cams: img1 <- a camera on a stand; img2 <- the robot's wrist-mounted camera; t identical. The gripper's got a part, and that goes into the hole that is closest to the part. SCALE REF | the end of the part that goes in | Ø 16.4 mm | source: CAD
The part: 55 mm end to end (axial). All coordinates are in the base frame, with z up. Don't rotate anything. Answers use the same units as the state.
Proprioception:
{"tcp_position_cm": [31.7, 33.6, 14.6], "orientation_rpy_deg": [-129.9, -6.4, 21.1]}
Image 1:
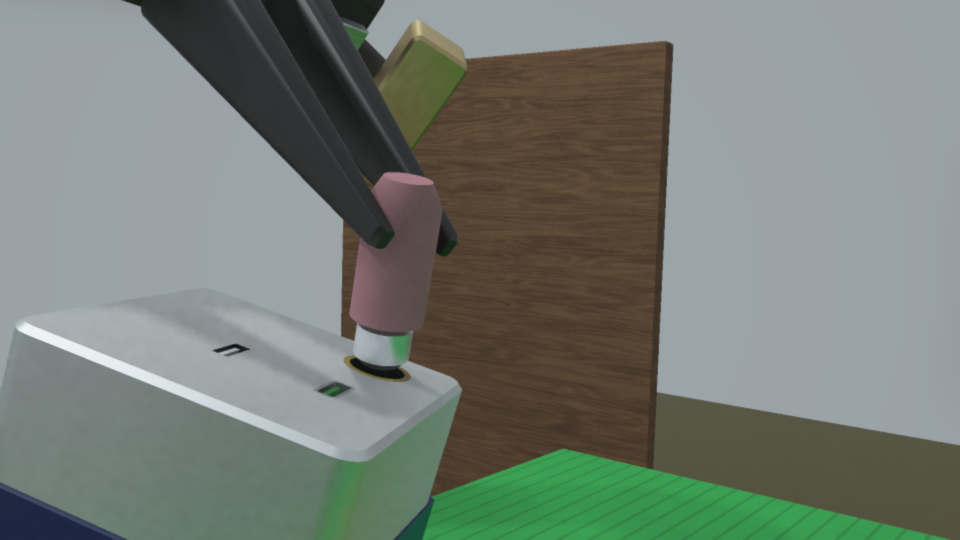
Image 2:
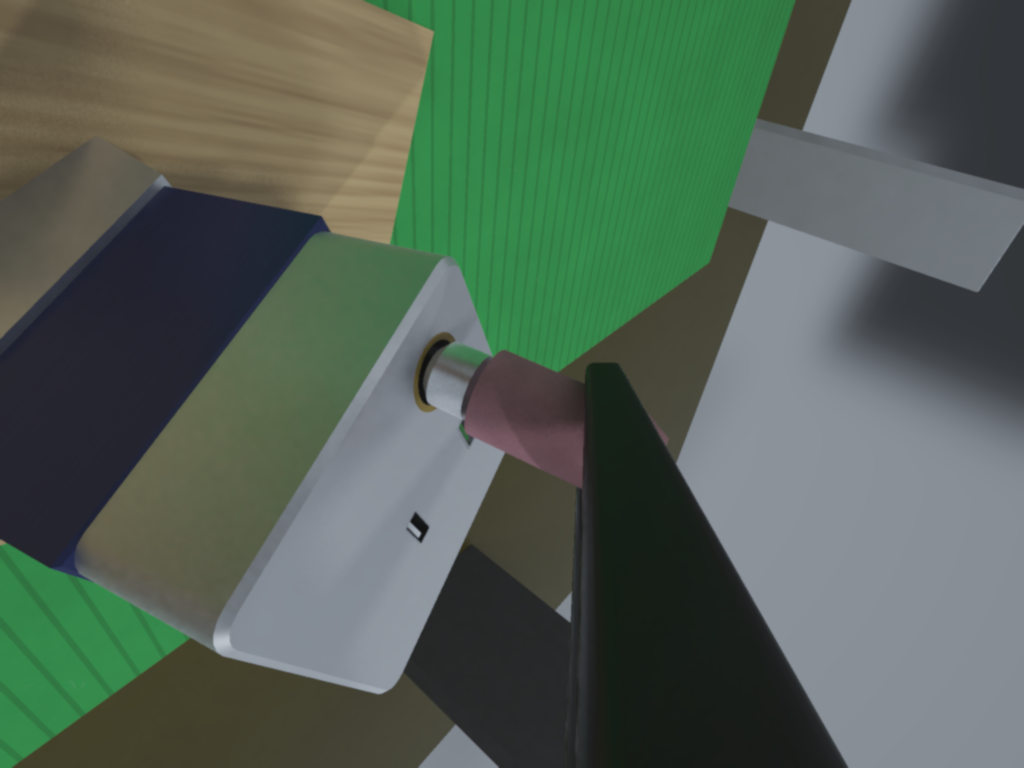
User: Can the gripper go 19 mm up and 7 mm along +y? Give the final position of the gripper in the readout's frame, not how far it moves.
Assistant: [31.7, 34.3, 16.5]
